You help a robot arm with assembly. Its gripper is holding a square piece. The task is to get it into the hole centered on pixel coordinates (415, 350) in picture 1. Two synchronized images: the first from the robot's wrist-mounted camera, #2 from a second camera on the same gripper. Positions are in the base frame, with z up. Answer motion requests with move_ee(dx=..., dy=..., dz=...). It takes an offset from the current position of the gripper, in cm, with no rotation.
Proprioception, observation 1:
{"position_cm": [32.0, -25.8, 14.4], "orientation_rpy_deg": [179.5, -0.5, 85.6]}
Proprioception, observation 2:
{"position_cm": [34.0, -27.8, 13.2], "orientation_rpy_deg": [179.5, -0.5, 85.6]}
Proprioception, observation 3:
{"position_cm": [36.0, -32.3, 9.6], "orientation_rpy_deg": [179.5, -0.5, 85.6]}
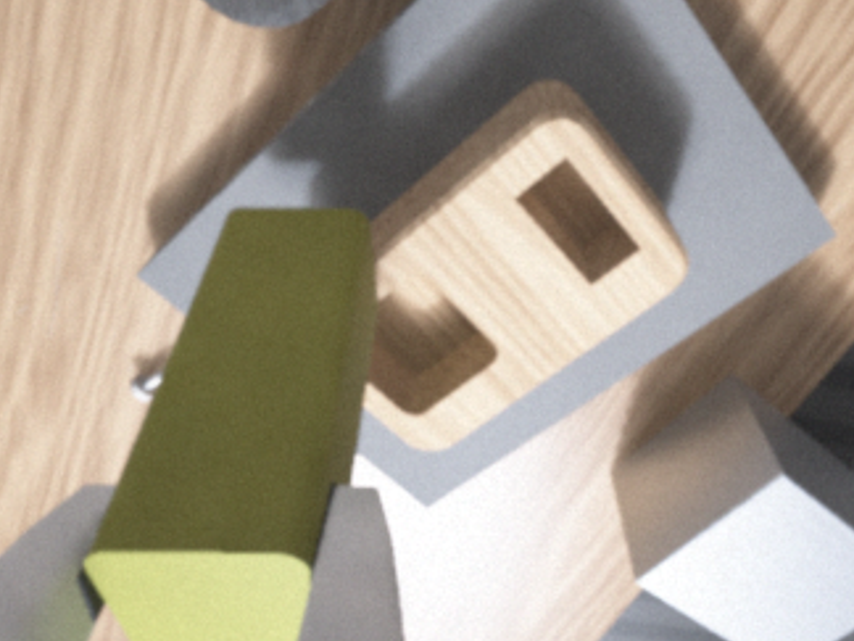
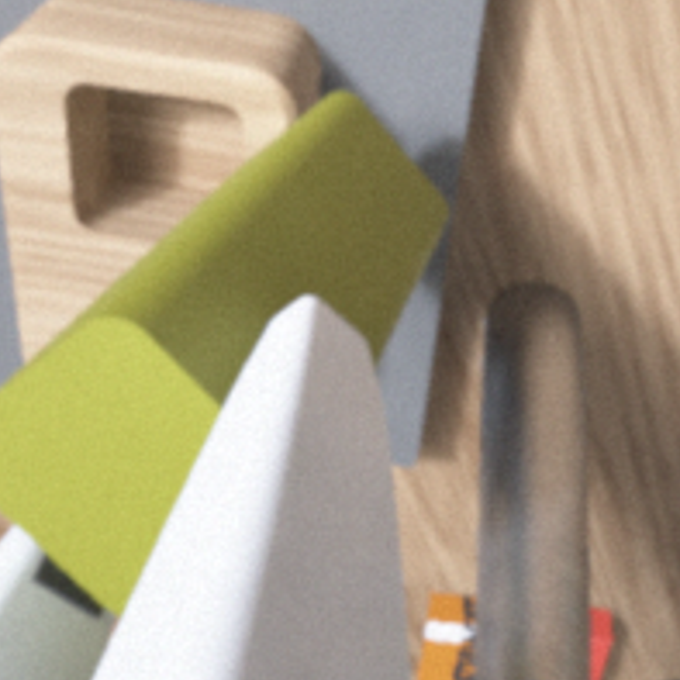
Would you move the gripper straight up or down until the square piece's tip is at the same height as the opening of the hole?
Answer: move_ee(dx=0.0, dy=0.0, dz=-0.3)
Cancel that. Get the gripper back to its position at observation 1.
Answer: move_ee(dx=-4.0, dy=6.5, dz=4.8)
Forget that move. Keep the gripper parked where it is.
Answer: move_ee(dx=0.0, dy=0.0, dz=0.0)
